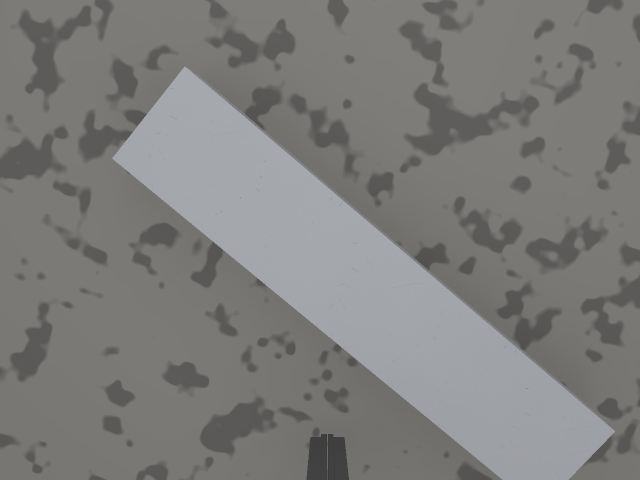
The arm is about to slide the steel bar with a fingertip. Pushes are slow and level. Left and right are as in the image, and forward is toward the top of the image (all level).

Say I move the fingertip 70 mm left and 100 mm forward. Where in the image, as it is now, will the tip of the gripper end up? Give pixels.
(38, 64)

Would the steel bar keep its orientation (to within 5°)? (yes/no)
yes
